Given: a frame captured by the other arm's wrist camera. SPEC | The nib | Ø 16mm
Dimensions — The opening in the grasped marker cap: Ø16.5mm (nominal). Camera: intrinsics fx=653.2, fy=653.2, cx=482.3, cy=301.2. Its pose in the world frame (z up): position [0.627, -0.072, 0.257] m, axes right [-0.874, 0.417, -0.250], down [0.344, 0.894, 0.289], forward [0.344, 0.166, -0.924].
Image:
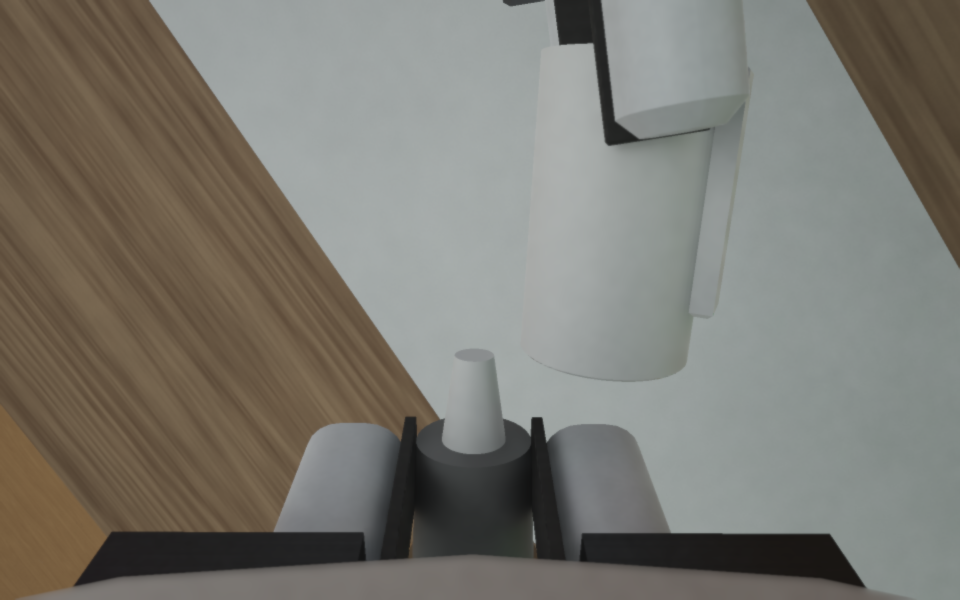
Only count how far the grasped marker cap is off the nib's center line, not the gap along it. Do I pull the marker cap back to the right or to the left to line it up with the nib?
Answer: left
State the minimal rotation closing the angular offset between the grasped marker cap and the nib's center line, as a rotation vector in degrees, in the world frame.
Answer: [0, 0, 3]
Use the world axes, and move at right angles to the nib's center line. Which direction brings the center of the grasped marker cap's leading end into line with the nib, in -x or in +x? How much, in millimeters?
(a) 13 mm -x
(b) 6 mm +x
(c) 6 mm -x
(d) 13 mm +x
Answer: d
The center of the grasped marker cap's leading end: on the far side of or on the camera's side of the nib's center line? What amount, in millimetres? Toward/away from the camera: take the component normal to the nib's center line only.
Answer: far side, 2 mm
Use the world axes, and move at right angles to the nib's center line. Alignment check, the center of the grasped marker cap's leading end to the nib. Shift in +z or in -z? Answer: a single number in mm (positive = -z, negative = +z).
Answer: -4
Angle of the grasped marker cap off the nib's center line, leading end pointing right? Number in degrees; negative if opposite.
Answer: -2
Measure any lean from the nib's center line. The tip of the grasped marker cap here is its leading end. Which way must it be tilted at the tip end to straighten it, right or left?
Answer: right
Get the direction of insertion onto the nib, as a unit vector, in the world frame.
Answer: [0.43, 0.90, 0.05]
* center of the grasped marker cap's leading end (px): [601, 350]
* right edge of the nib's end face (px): [494, 355]
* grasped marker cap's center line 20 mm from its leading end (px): [619, 184]
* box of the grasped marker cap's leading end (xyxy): [520, 325, 686, 382]
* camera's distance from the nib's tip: 7.9 cm
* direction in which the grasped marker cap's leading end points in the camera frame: [-0.05, 0.96, 0.27]
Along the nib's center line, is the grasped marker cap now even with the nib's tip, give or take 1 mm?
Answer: yes
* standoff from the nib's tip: 1 mm
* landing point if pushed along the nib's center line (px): [601, 355]
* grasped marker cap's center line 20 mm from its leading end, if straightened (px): [611, 183]
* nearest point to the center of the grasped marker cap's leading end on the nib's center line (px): [474, 350]
